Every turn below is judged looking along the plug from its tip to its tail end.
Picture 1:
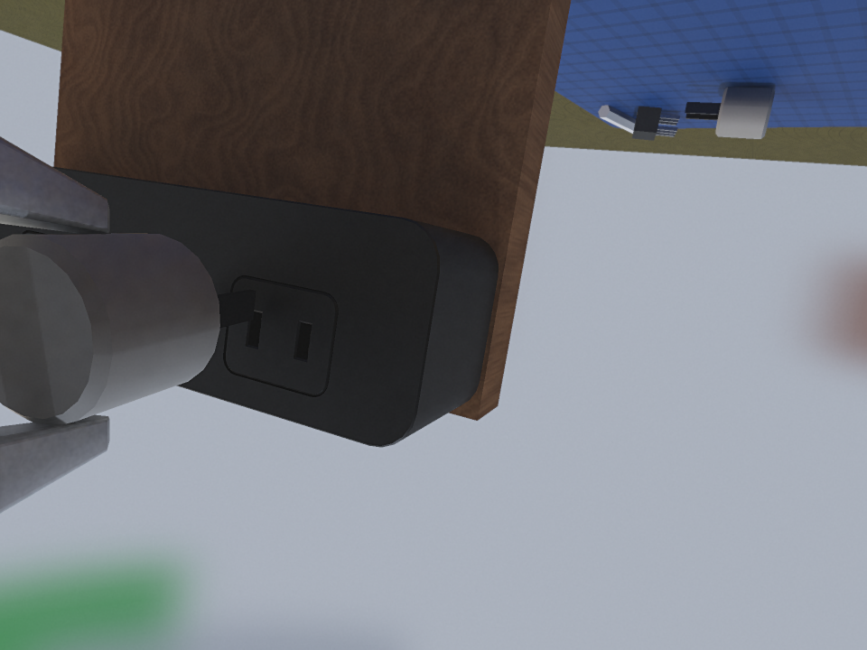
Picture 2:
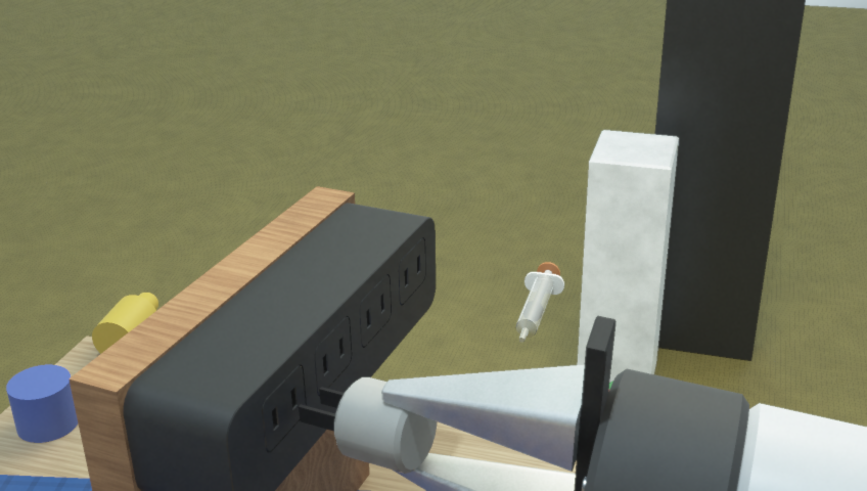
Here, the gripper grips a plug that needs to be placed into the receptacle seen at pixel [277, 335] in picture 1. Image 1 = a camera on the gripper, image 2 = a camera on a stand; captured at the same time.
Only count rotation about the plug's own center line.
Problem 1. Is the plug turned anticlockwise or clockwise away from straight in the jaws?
anticlockwise
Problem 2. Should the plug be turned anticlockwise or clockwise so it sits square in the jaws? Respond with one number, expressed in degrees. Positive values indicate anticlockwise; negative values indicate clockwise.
-13
